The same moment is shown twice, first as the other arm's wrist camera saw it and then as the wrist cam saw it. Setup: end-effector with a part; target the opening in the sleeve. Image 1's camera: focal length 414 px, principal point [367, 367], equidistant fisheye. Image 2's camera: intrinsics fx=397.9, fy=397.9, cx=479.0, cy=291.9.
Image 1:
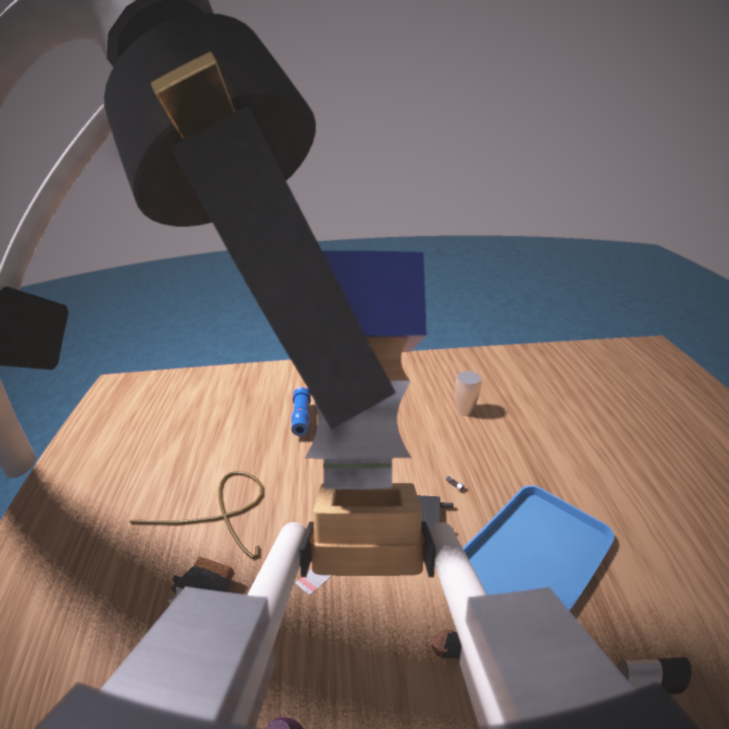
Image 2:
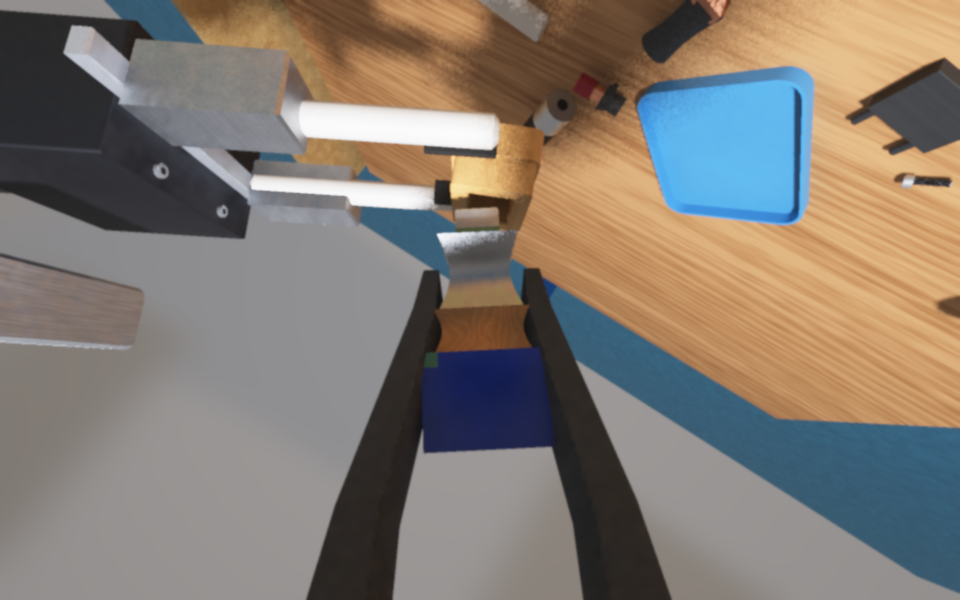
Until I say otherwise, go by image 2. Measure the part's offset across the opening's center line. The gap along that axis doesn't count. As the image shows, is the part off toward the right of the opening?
No

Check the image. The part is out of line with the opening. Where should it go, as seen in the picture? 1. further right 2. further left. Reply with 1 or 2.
1

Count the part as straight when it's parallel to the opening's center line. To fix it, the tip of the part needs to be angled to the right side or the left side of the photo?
It needs to be angled to the right side.

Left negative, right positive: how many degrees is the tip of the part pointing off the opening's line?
-10.9°

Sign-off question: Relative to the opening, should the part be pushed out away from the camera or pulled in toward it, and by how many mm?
Out away from the camera, 3 mm

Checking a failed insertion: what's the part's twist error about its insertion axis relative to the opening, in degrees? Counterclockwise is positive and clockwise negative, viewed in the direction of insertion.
2.7°

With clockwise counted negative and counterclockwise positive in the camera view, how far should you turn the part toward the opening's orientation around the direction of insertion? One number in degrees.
-2.7°

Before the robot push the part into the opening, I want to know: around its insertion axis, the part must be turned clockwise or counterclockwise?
Clockwise
